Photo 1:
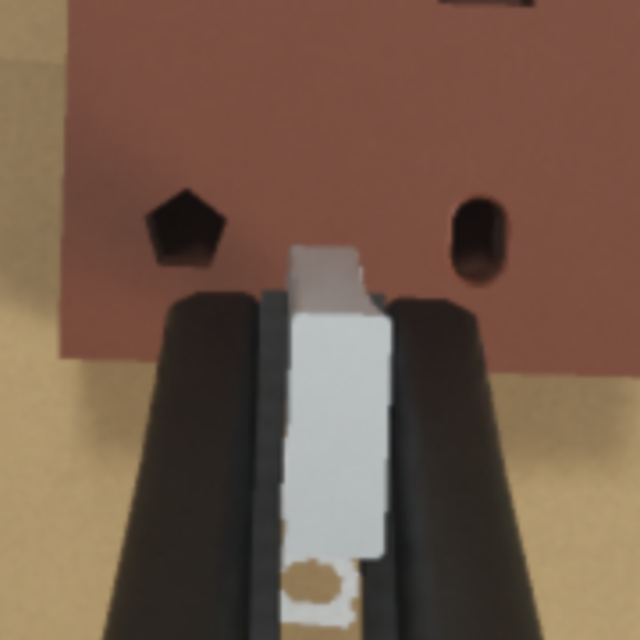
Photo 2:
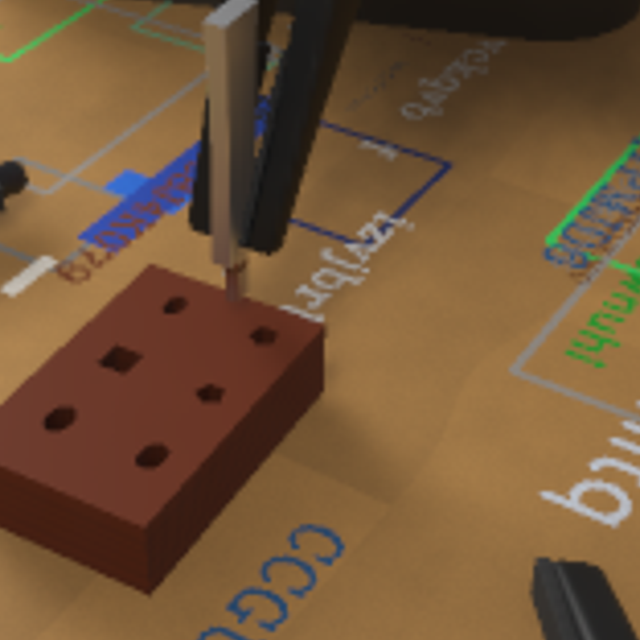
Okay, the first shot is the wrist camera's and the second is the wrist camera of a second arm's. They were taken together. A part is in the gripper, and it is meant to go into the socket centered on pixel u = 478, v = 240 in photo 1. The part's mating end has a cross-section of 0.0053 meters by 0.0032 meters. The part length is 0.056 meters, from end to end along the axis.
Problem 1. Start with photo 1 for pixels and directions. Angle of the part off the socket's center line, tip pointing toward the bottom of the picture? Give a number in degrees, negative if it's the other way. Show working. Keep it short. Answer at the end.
Tip at [318, 319]
50 mm back along its center line: [335, 419]
If it were straight, that would be at [335, 419]
The difference has a component of 0.0 px toward the bottom of the picture
At about 22.0 px/mm, that's 0.0 / 22.0 = 0.0 mm
Its rear end leans asin(0.0 / 50) = 0° that way
Final answer: 0
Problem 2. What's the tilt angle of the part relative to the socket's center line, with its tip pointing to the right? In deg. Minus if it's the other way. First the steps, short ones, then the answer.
Tip at [318, 319]
50 mm back along its center line: [335, 419]
If it were straight, that would be at [335, 419]
The difference has a component of 0.0 px to the left
At about 22.1 px/mm, that's 0.0 / 22.1 = 0.0 mm
Its rear end leans asin(0.0 / 50) = 0° that way
Final answer: 0
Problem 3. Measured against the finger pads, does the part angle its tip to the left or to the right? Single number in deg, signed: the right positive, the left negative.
0
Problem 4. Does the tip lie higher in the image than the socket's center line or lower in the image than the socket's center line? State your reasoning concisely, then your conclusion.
Tip at [318, 319], socket at [478, 240]
Gap along the axis ≈ 2.8 mm
Pushed straight in, it lands at [317, 315]
Its miss has a component of 74.7 px toward the bottom of the picture
Scale that way ≈ 15.37 px/mm
Offset = 74.7 / 15.37 = 4.9 mm
Final answer: Lower
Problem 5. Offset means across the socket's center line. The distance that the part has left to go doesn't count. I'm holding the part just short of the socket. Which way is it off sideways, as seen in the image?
Left.
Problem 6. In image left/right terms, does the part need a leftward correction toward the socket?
No
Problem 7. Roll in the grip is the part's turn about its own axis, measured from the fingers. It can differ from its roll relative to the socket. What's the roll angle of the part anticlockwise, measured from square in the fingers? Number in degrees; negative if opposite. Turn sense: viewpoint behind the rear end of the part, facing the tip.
0
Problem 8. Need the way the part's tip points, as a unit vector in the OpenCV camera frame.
[0.01, -0.04, 1.00]
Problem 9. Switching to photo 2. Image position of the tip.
[236, 294]
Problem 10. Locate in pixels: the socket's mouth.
[175, 304]
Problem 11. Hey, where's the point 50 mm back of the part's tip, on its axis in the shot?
[231, 42]
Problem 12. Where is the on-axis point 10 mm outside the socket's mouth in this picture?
[173, 260]
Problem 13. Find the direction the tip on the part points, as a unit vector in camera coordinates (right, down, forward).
[0.04, 0.72, 0.69]
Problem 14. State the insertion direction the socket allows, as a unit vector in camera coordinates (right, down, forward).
[0.04, 0.72, 0.69]
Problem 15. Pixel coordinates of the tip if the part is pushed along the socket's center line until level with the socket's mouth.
[237, 306]
